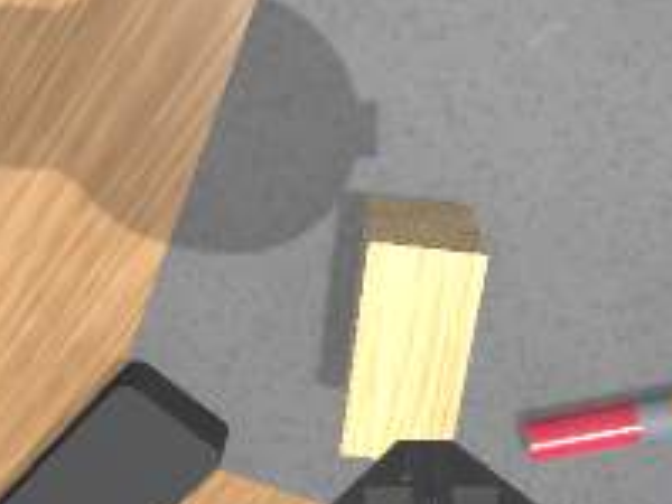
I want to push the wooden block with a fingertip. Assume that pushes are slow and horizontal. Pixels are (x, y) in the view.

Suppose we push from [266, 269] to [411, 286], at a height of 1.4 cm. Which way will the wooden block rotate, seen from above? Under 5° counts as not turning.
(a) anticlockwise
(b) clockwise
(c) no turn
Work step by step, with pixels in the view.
In the view, it goes mostly right.
The center of mass is at [407, 328]. Projected to the push's height, it's at [406, 316].
The push's line passes above the center of mass.
Pushing right, above the center of mass, turns it clockwise.
Answer: b
